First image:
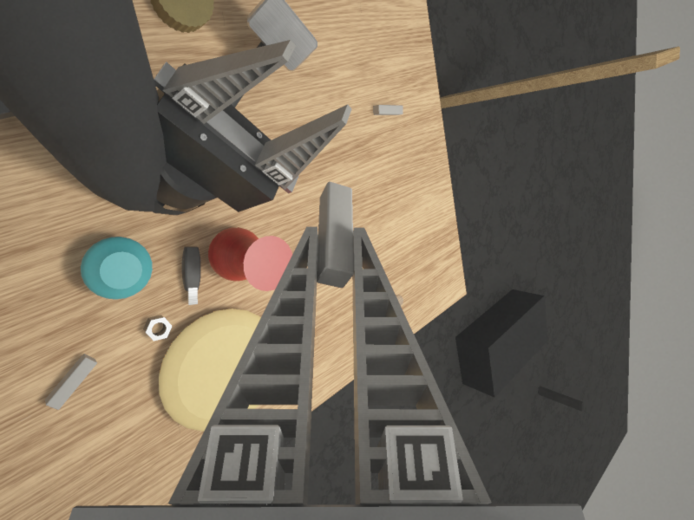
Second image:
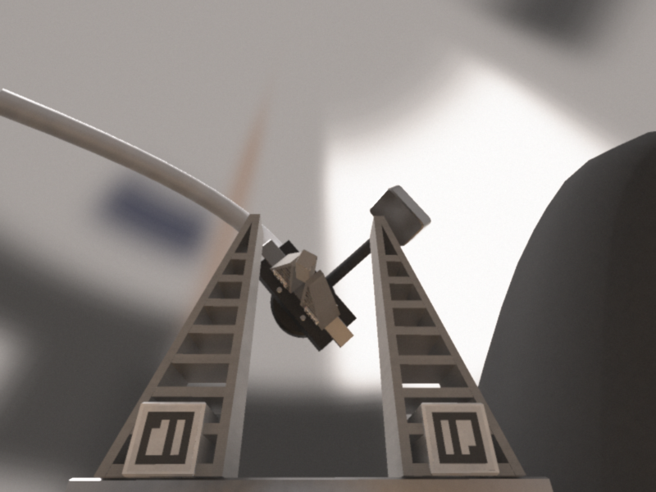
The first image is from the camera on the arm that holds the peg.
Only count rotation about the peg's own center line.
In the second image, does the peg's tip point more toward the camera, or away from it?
toward
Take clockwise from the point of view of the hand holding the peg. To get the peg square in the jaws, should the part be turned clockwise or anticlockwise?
anticlockwise
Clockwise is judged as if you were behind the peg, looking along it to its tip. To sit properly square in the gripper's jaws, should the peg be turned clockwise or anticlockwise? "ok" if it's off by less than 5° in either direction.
anticlockwise
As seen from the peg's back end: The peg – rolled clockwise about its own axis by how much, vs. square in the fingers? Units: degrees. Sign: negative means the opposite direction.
+21
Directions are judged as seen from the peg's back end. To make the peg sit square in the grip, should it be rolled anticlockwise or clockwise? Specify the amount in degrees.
anticlockwise, 21°
